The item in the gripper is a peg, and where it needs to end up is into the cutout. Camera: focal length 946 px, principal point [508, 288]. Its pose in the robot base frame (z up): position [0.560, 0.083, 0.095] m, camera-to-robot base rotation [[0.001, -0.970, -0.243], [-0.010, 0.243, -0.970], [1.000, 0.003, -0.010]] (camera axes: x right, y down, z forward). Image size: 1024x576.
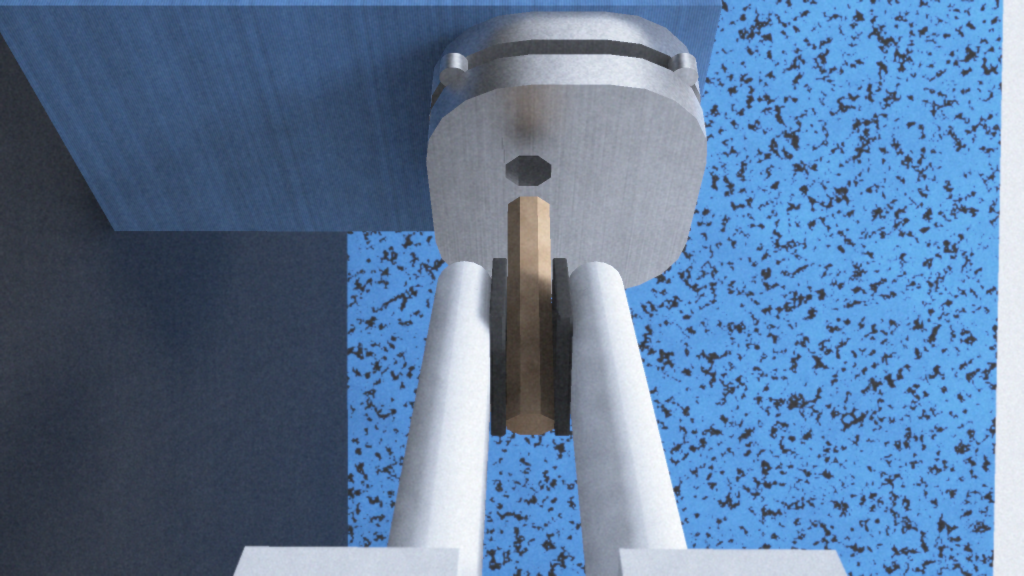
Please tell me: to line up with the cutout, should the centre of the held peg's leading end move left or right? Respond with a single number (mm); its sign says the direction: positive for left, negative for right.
0.0

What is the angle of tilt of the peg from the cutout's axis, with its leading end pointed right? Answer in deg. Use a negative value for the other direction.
-0.1

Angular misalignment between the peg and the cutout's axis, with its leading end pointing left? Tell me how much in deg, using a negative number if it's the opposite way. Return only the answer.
0.1

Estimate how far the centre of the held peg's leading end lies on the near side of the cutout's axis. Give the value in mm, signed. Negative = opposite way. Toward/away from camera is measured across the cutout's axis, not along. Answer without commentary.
-0.2

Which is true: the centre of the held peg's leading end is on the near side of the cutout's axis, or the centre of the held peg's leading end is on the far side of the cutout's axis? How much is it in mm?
far side, 0.2 mm

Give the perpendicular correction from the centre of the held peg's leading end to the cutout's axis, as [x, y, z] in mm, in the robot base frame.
[0.2, 0.1, 0.0]

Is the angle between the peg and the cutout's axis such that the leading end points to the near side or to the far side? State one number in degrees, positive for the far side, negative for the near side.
-0.3

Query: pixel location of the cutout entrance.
[528, 171]

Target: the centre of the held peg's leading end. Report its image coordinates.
[528, 209]

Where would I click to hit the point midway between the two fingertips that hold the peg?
[529, 314]

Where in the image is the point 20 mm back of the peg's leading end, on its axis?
[529, 301]

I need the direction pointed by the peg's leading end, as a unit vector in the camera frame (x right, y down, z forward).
[0.01, -0.83, 0.56]

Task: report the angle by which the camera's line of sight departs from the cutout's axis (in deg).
48.9 degrees

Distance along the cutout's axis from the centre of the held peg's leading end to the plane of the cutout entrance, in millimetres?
9.0 mm

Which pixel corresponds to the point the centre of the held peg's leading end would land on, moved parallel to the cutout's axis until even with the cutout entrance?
[528, 172]

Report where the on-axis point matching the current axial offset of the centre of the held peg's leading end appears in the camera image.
[528, 208]
